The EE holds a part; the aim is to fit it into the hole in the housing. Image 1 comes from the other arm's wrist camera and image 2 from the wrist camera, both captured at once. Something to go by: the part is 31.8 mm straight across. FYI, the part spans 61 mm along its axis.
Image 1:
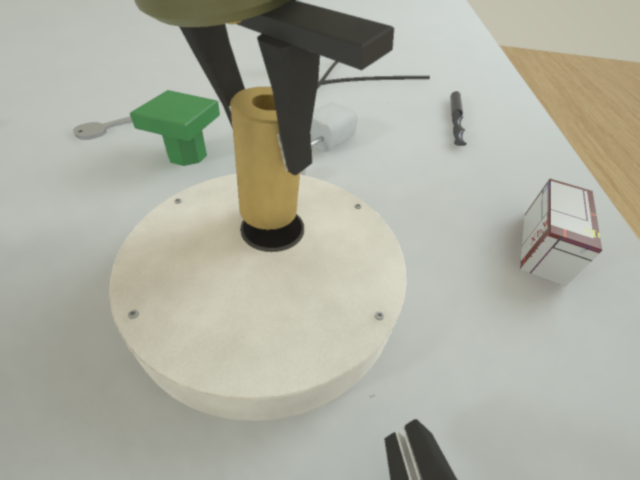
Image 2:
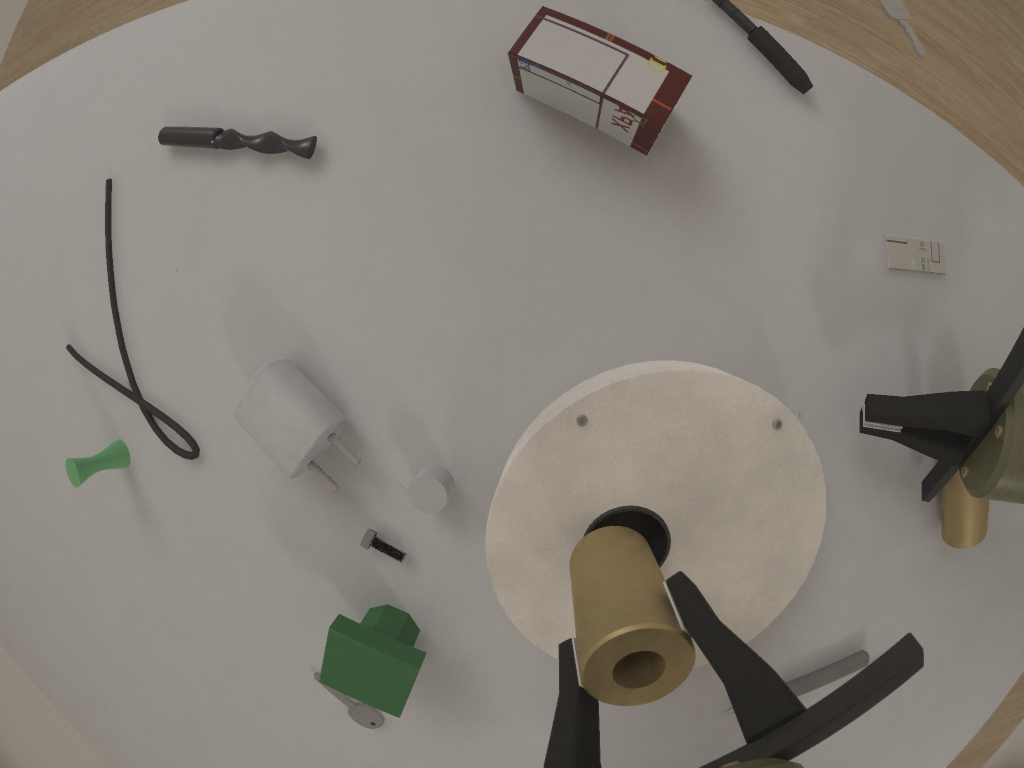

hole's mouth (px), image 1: [272, 226]
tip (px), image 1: [268, 208]
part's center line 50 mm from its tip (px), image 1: [268, 125]
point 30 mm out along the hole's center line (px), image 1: [271, 182]
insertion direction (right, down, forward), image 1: [-0.06, 0.69, 0.72]
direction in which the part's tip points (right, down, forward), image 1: [-0.11, 0.66, 0.74]
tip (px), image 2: [610, 562]
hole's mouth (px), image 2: [626, 547]
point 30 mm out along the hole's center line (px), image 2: [637, 591]
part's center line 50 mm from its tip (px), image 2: [632, 645]
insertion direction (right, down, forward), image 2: [0.11, -0.16, 0.98]
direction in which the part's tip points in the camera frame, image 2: [0.07, -0.12, 0.99]
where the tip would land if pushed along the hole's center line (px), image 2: [609, 553]
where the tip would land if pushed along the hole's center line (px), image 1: [268, 218]
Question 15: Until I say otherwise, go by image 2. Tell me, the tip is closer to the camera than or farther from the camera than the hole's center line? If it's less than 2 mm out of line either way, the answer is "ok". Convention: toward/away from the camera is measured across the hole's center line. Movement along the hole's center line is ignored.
ok
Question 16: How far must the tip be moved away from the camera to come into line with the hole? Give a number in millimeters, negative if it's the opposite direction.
-0.6
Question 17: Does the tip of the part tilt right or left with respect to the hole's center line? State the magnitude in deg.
left, 3°
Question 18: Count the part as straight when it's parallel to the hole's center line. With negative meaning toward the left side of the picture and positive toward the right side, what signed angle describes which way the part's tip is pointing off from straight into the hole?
-3°
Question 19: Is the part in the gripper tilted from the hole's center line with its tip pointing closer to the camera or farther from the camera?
farther
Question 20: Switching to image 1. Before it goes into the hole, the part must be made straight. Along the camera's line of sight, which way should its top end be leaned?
Away from the camera
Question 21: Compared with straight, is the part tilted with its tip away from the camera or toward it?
It's tilted with its tip away from the camera.
